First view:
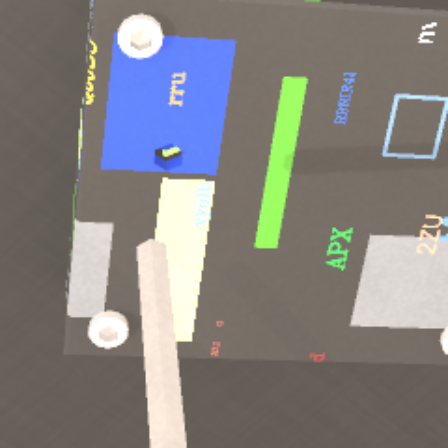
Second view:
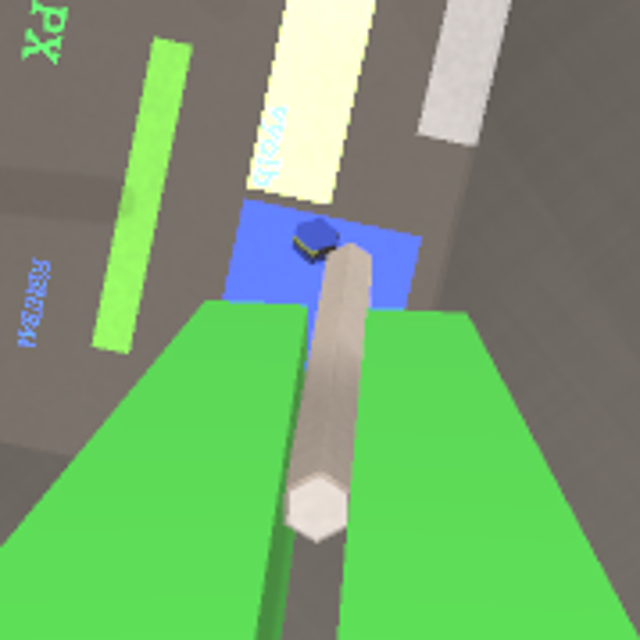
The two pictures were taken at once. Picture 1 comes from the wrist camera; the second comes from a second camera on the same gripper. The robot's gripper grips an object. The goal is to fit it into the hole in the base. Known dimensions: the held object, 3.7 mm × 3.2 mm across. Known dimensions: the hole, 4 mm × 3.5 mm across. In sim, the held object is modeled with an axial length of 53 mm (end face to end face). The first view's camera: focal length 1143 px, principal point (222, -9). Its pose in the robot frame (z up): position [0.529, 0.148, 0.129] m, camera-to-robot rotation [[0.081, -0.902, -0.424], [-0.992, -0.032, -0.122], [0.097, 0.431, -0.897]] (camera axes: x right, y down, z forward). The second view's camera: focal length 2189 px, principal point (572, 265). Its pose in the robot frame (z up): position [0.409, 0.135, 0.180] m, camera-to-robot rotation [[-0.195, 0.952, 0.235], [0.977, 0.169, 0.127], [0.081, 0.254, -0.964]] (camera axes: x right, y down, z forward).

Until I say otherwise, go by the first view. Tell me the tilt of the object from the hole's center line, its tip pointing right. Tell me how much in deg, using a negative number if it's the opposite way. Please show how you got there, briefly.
Tip at (151, 250)
20 mm back along its center line: (163, 390)
If it were straight, that would be at (160, 384)
The difference has a component of 2.7 px right
At about 10.61 px/mm, that's 2.7 / 10.61 = 0.3 mm
Its rear end leans asin(0.3 / 20) = 1° that way, so its tip points left
Answer: -1

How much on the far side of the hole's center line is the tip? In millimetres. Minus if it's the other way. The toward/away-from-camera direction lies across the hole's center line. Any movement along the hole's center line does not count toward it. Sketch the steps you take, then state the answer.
The first view: tip at (151, 250), hole at (168, 157)
The second view: tip at (349, 266), hole at (315, 241)
Let g be the gap along the axis, d the offset away from the first view's camera, and s the offset to the right in the first view
s ≈ -2.8 mm
In the first view it looks 9.9 mm out along the axis: 0.56 g + 0.83 d + 0.01 s = 9.9
In the second view it looks 1.5 mm out along the axis: 0.25 g - 0.97 d + 0.08 s = 1.5
Solving: g = 14.7 mm, d = 2.0 mm
Answer: 2.0

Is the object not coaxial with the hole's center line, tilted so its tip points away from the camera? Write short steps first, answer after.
Tip at (151, 250)
20 mm back along its center line: (163, 390)
If it were straight, that would be at (160, 384)
The difference has a component of 5.9 px away from the camera
At about 7.94 px/mm, that's 5.9 / 7.94 = 0.7 mm
Its rear end leans asin(0.7 / 20) = 2° that way, so its tip points towards the camera
Answer: no

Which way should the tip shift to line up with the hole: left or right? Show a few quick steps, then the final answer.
Tip at (151, 250), hole at (168, 157)
Gap along the axis ≈ 14.8 mm
Pushed straight in, it lands at (146, 173)
Its miss has a component of 23.1 px left
Scale that way ≈ 8.26 px/mm
Offset = 23.1 / 8.26 = 2.8 mm
Answer: right

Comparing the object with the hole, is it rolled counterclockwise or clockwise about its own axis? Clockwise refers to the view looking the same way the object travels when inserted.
counterclockwise

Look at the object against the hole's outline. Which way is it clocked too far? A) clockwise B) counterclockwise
B
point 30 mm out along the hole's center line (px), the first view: (185, 330)
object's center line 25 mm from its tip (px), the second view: (337, 356)
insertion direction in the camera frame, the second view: [-0.08, -0.25, 0.96]
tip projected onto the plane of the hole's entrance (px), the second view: (352, 218)

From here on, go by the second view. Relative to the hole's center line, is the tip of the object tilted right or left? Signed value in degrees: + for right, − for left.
1
